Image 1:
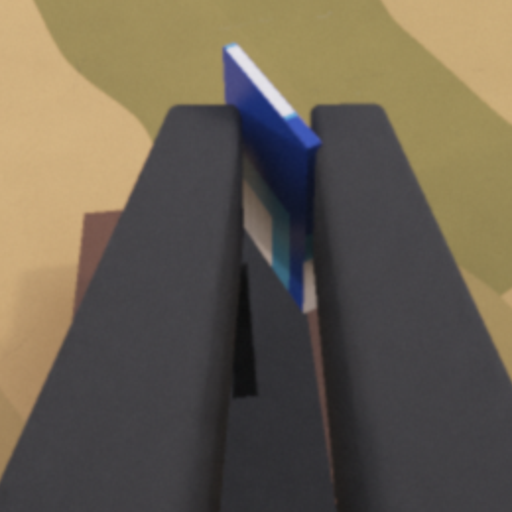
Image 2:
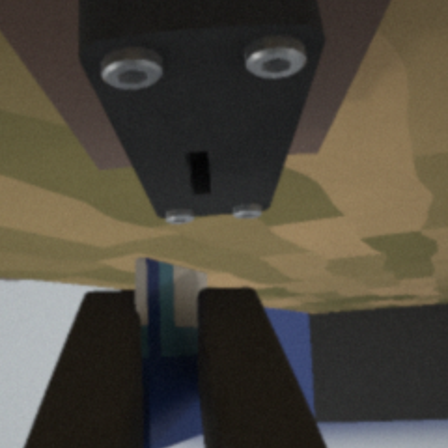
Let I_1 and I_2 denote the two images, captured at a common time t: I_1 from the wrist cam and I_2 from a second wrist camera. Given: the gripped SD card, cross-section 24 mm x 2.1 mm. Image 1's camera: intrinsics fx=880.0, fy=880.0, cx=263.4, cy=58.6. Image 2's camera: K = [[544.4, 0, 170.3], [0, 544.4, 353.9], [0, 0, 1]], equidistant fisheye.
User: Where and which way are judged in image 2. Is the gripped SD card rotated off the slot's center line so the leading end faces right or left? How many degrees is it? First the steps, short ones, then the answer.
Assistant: Leading end at [174, 266]
30 mm back along its center line: [178, 431]
If it were straight, that would be at [185, 431]
The difference has a component of 7.2 px left
At about 5.5 px/mm, that's 7.2 / 5.5 = 1.3 mm
Its tail end leans asin(1.3 / 30) = 2° that way, so its leading end points right
=> Right, 2°
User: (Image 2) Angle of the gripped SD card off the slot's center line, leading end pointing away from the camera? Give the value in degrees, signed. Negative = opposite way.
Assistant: 0
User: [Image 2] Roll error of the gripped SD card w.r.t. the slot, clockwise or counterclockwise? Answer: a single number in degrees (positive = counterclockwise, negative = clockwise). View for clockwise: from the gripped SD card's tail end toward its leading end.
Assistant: +23
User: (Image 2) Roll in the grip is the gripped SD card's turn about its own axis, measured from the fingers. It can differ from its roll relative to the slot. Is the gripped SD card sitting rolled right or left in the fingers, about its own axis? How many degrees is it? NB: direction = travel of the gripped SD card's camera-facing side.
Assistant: Left, 28°
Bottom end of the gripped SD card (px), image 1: [270, 254]
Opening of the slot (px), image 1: [239, 325]
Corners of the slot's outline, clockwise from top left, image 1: [224, 265], [246, 263], [257, 394], [232, 397]
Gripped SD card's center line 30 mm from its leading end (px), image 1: [268, 102]
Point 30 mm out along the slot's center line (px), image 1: [225, 196]
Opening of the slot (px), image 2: [200, 176]
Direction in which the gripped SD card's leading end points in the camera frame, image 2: [-0.02, -1.00, -0.01]
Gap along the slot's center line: 16.7 mm
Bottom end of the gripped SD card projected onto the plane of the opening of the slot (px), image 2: [168, 178]
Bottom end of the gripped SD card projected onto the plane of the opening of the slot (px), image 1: [275, 322]
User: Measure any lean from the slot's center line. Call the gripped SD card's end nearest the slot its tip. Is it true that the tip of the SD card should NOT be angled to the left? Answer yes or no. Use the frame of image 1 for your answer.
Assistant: yes
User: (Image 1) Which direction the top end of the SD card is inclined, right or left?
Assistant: It is inclined to the right.
